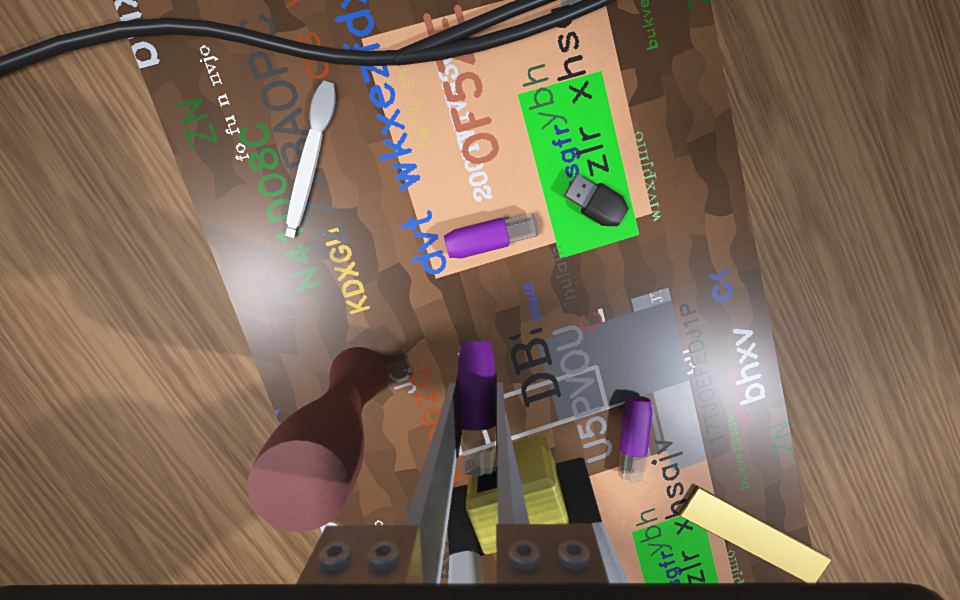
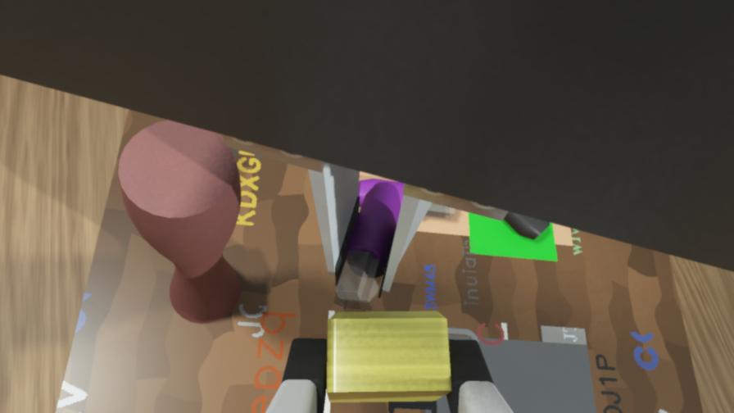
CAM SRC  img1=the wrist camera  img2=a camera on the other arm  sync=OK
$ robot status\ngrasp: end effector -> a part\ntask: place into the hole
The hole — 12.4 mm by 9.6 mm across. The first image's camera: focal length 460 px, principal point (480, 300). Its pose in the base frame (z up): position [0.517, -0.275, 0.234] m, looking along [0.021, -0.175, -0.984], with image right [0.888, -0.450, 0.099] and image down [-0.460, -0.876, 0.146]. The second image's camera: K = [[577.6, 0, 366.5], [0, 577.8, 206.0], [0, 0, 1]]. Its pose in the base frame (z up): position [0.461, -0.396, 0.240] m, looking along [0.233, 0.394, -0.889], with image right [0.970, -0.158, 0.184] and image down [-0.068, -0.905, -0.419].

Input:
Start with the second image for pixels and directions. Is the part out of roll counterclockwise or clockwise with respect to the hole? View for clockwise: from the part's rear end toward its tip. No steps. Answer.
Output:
clockwise
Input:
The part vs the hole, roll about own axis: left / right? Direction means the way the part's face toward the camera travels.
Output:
left
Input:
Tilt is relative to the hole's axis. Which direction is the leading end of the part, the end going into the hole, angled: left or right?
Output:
left
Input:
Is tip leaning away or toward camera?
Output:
toward
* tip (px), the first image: (478, 471)
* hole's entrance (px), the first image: (487, 479)
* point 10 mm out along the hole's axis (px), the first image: (478, 455)
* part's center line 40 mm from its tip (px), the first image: (476, 356)
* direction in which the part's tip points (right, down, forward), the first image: [0.02, 0.99, -0.12]
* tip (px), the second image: (351, 304)
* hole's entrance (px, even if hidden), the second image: (358, 318)
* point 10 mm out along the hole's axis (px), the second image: (358, 283)
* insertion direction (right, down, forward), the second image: [0.02, 0.92, -0.39]
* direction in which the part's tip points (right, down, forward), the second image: [-0.24, 0.69, -0.68]
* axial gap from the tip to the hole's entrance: 4.0 mm
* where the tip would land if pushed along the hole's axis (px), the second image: (351, 318)
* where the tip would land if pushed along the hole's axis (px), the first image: (482, 480)
